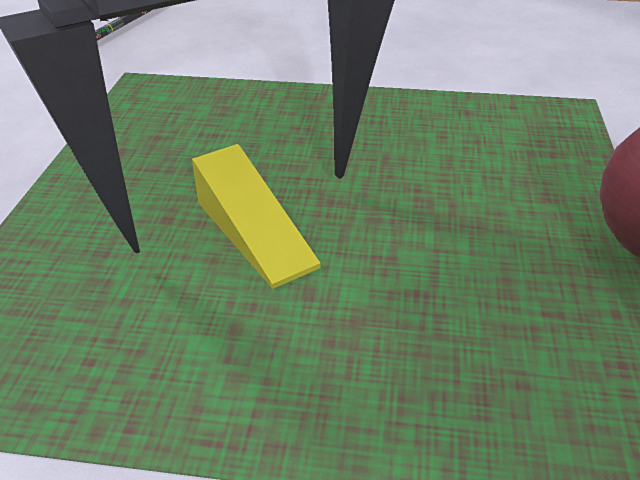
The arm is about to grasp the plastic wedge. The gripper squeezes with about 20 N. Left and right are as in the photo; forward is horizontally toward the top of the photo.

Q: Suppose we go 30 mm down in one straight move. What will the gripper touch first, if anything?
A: The table
